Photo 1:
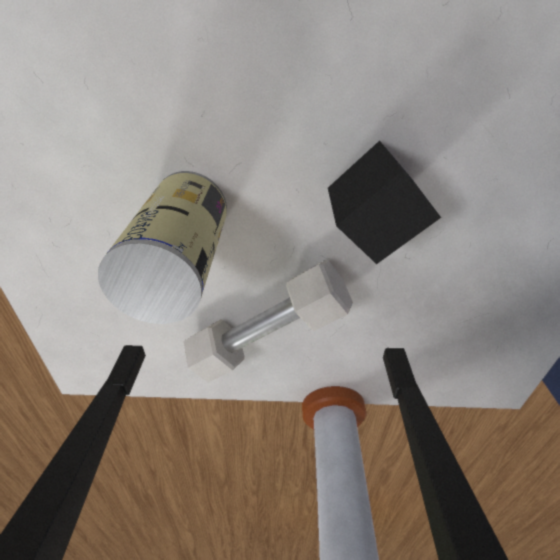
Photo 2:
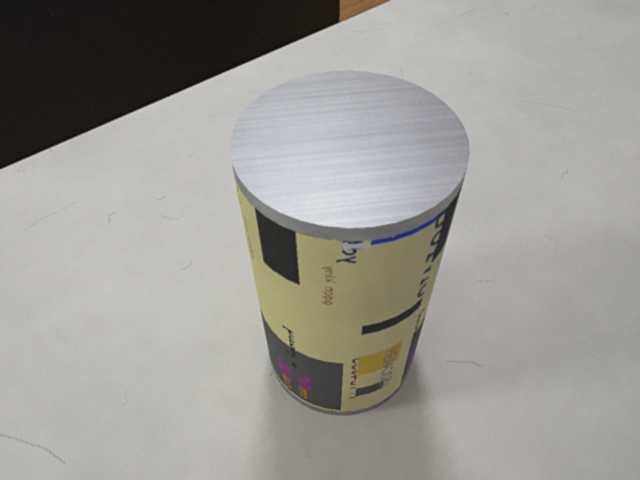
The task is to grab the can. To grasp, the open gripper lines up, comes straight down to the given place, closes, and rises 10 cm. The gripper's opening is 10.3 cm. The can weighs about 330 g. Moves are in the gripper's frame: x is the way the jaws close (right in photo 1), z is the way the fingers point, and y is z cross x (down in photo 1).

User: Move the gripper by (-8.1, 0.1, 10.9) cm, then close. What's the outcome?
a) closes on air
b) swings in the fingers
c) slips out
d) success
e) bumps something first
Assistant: c

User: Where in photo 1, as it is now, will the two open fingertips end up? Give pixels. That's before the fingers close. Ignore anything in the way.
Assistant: (80, 229) and (229, 229)

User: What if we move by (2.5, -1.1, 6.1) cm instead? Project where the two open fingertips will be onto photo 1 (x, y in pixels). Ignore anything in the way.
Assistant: (220, 253) and (408, 253)

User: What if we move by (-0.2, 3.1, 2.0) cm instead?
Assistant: (166, 361) and (361, 363)

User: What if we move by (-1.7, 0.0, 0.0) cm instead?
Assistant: (106, 350) and (344, 352)

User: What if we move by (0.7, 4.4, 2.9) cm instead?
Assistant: (191, 364) and (371, 366)

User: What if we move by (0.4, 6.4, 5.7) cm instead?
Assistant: (201, 350) and (355, 352)
